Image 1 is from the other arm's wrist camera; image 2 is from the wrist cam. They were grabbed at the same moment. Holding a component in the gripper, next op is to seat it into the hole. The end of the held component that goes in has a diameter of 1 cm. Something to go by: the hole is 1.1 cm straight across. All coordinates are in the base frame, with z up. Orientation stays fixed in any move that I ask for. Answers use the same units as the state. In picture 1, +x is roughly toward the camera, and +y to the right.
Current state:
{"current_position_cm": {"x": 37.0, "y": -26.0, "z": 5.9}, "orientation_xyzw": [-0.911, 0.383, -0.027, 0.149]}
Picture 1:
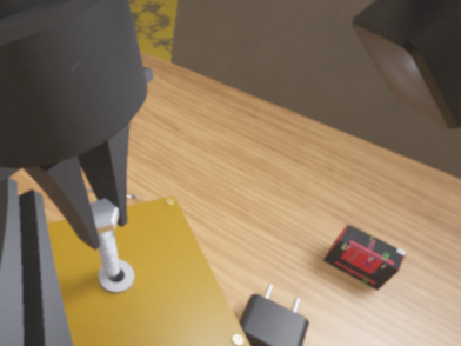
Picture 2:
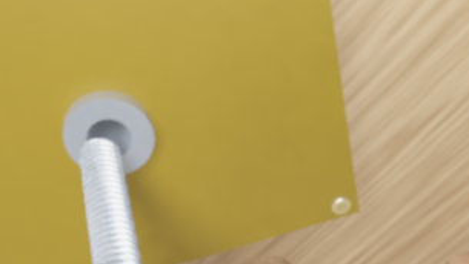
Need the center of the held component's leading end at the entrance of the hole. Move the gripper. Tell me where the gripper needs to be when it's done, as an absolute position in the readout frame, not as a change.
{"x": 37.3, "y": -25.7, "z": 5.7}
